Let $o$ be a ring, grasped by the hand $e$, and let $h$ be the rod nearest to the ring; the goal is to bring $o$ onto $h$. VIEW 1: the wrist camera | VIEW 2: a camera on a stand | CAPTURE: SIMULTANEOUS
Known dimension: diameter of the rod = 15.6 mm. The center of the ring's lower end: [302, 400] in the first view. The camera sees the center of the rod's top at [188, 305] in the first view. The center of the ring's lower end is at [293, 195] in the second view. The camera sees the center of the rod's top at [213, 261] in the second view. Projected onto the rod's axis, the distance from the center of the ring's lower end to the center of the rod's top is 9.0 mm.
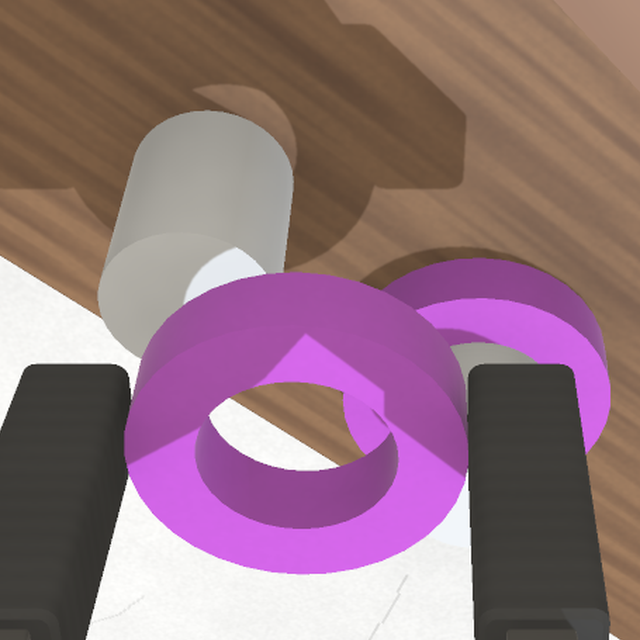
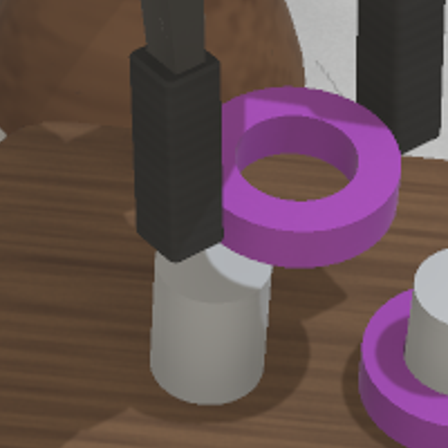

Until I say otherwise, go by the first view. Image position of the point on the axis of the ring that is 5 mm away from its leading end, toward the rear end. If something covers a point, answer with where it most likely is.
[298, 442]
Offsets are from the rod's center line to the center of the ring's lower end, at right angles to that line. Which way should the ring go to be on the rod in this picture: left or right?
left
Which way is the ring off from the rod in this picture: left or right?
right
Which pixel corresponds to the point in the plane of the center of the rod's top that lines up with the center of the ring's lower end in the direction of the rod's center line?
[308, 332]
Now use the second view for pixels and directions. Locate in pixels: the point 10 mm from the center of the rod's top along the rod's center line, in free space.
[217, 206]
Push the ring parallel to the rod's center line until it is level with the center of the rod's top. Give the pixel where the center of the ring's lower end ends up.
[289, 244]
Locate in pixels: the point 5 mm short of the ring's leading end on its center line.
[295, 167]
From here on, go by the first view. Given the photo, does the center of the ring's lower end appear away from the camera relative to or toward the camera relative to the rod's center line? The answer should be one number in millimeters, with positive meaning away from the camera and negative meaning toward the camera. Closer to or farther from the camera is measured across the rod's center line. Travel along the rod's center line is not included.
1.1
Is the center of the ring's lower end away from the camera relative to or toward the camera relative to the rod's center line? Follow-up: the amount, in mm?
Away, 1.1 mm
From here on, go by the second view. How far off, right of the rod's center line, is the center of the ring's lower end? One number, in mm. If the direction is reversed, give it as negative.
9.8
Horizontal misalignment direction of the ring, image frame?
right
